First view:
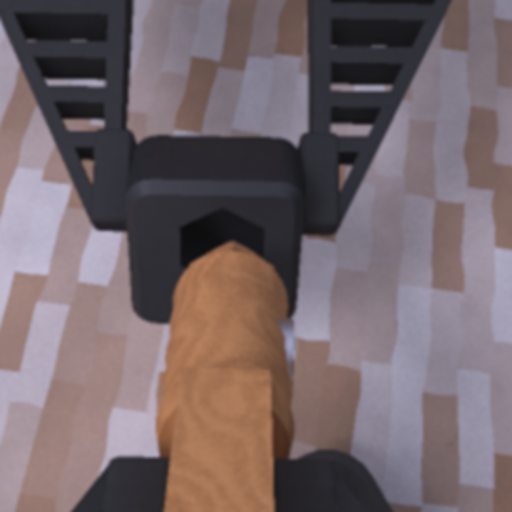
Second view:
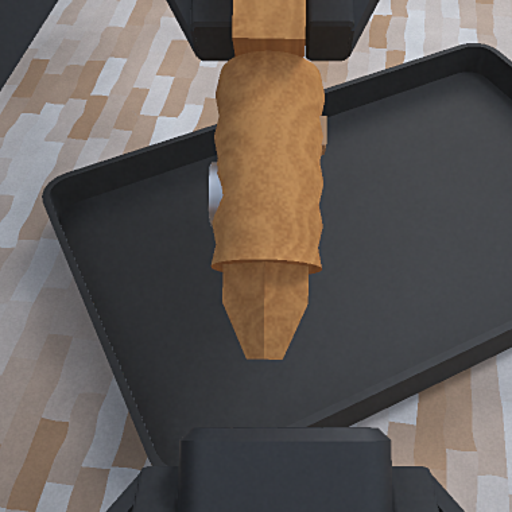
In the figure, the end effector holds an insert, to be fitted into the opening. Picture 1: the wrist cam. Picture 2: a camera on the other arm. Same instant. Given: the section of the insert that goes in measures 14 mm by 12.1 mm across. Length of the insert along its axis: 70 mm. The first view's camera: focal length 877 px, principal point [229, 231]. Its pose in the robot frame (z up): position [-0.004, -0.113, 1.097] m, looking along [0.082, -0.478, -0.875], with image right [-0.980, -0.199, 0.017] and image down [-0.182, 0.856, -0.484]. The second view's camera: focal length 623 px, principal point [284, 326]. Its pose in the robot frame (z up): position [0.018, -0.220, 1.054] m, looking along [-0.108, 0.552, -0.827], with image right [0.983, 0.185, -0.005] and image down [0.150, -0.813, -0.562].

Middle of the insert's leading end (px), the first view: [232, 257]
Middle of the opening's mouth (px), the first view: [221, 247]
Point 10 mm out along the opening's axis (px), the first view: [220, 285]
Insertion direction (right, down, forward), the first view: [0.01, -0.58, 0.81]
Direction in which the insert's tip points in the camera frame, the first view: [0.03, -0.49, 0.87]
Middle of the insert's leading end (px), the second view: [264, 359]
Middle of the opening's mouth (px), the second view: [277, 427]
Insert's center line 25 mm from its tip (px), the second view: [268, 190]
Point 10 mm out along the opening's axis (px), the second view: [277, 362]
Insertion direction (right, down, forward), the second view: [0.00, 0.99, -0.16]
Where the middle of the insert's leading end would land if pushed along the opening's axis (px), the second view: [264, 427]
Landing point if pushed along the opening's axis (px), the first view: [232, 220]

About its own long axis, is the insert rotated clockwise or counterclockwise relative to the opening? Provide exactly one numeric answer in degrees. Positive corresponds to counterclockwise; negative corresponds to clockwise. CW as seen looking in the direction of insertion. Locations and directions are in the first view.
0

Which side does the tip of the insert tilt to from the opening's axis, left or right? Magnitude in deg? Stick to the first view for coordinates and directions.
1° right

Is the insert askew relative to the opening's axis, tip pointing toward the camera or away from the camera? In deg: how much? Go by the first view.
6° away

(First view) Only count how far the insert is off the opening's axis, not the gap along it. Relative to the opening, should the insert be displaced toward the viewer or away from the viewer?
Away from the viewer

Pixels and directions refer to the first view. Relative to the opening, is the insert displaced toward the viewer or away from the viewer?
Toward the viewer

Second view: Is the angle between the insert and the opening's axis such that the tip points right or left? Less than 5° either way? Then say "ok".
ok
